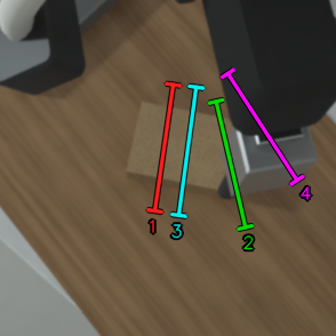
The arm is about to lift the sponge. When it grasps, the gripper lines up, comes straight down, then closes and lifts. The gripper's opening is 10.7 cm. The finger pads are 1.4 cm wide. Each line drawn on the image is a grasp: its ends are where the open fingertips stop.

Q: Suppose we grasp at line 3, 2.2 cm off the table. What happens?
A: It's held firmly, and lifts cleanly.
